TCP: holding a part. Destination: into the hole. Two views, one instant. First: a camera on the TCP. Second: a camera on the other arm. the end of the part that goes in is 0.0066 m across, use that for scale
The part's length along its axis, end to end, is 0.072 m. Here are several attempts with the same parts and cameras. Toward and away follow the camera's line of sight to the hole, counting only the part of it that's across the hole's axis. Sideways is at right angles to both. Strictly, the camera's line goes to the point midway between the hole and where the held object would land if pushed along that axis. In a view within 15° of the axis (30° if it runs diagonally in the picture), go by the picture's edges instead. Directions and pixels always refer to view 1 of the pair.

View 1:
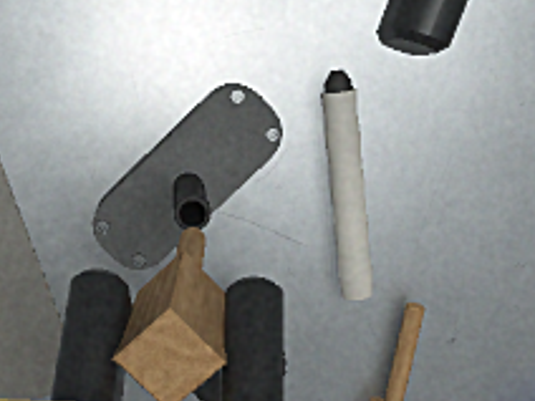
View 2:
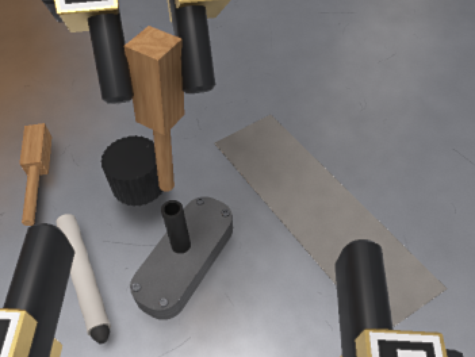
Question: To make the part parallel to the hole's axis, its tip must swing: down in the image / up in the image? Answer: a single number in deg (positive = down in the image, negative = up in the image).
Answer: 0
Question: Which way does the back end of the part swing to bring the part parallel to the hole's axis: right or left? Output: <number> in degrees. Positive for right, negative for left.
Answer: 5
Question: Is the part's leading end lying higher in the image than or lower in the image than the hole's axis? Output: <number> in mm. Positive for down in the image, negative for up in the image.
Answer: 3.8
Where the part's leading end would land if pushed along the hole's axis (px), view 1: [191, 227]

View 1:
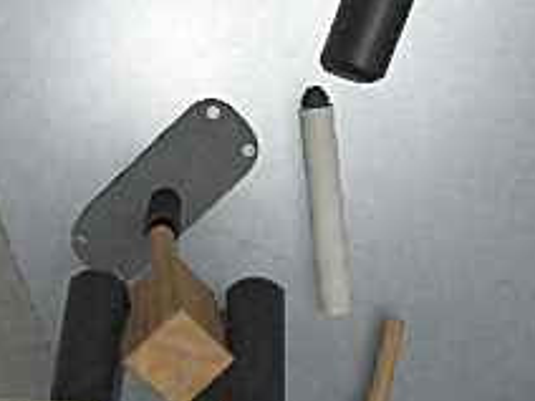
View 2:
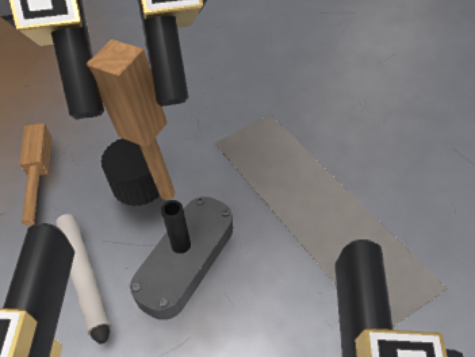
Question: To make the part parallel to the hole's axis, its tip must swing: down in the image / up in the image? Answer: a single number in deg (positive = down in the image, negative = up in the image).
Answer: 0
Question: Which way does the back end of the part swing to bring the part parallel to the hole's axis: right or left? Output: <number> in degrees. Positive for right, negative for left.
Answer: -4
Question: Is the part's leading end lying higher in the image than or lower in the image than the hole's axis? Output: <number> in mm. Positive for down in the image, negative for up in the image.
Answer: -1.5
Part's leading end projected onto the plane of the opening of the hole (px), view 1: [162, 224]

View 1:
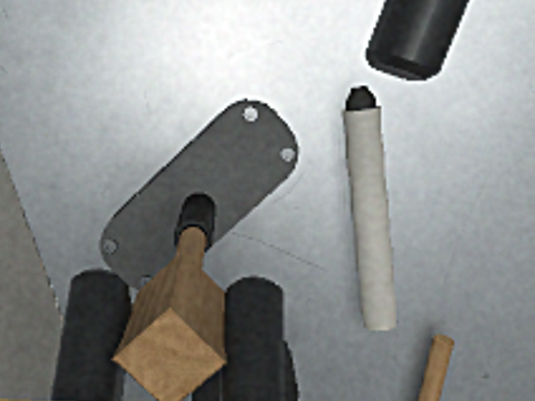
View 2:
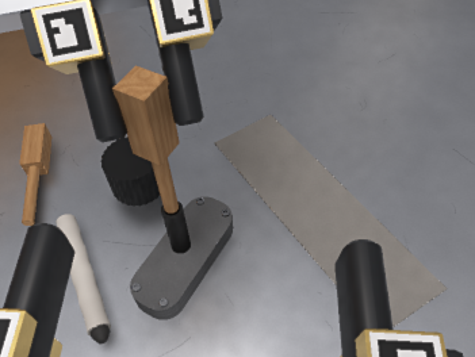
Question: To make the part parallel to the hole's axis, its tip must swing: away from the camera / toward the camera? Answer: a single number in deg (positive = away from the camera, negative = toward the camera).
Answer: 0
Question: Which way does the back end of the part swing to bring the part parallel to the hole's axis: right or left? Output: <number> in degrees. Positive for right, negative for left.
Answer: 0
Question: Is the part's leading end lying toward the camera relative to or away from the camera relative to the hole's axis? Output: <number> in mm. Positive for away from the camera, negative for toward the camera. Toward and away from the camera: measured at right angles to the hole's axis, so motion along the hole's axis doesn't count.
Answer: 0.0
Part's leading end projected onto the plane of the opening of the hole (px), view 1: [193, 238]

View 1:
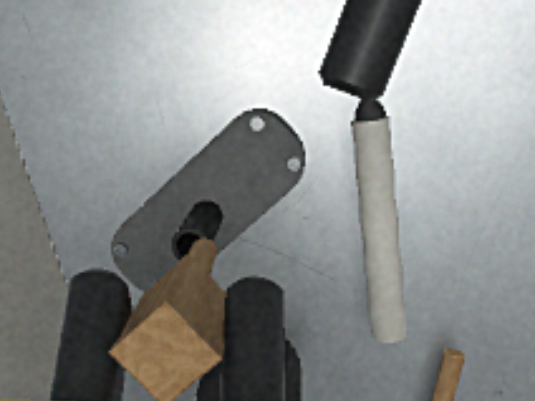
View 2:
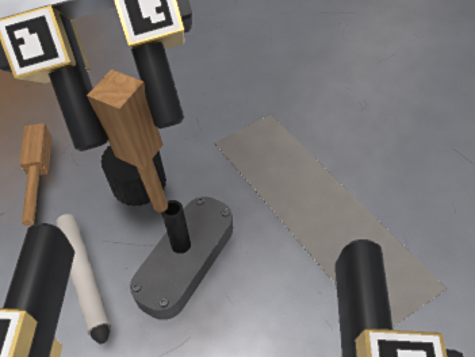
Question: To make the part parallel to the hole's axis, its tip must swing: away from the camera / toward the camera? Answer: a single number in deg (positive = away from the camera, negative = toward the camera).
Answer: -4
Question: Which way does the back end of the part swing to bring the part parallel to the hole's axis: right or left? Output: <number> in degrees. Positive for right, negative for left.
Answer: -1
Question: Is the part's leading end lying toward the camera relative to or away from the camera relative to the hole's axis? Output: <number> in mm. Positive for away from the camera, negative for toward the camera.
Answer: -2.1
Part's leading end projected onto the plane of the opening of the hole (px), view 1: [206, 246]

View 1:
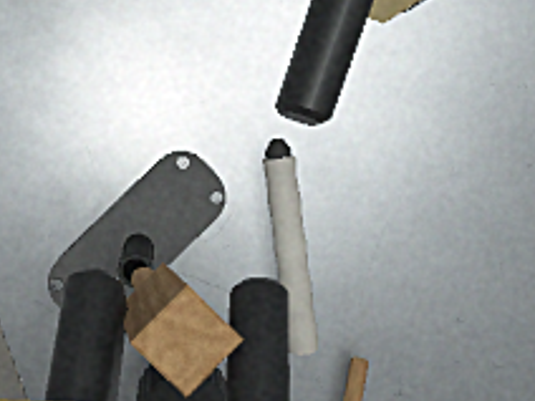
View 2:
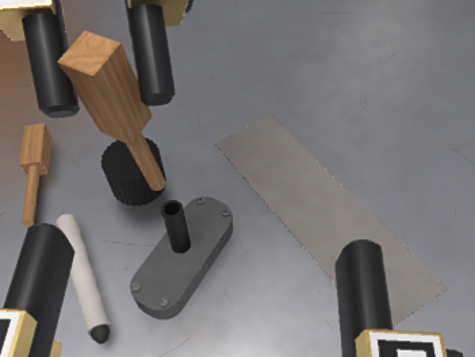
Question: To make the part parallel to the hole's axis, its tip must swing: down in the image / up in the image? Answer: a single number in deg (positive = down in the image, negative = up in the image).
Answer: -6
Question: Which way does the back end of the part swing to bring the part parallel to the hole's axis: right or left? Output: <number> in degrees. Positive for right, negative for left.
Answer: -7
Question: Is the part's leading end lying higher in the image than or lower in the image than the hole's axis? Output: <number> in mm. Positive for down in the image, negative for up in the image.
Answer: -3.1
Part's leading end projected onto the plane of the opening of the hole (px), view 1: [145, 260]
